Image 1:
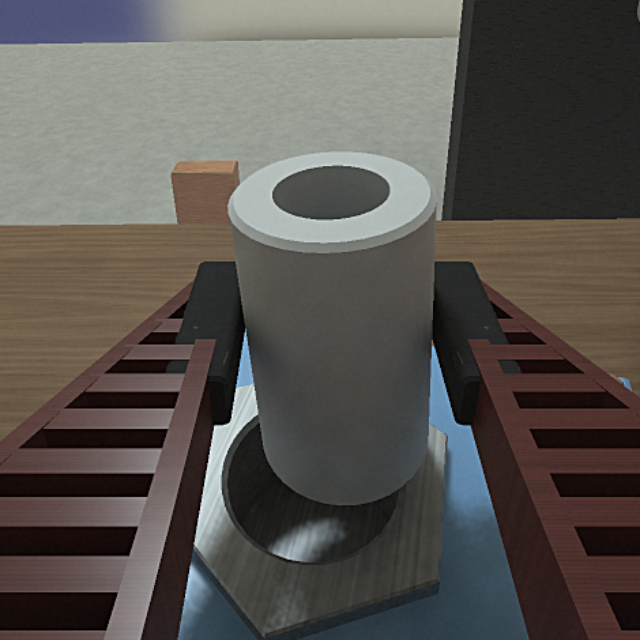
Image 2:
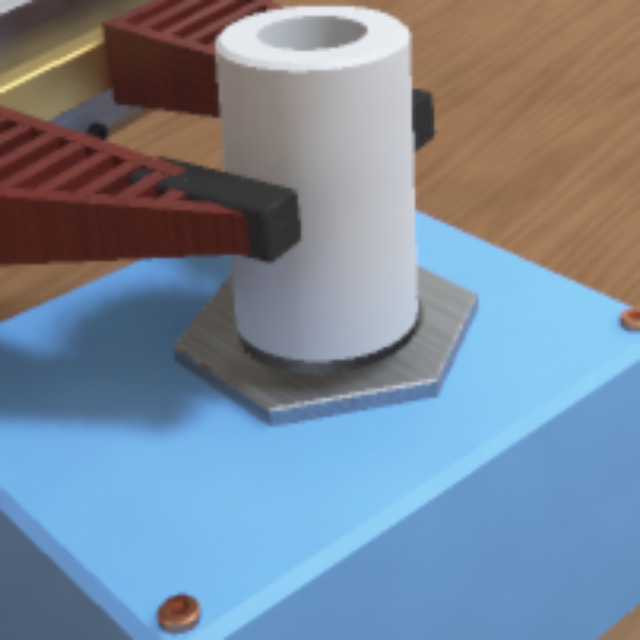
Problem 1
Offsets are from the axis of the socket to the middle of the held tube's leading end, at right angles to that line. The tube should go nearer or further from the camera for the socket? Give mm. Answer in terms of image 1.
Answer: Nearer, 5 mm.

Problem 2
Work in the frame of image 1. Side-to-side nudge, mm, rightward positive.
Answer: -6 mm

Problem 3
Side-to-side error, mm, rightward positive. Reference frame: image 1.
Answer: 6 mm

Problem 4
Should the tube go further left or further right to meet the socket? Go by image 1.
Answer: left

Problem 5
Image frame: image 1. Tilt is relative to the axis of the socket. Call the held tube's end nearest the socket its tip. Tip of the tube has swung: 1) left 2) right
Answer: 2

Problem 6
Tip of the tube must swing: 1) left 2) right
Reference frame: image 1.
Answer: 1

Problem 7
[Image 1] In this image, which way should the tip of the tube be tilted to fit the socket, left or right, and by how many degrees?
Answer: Left, 3 degrees
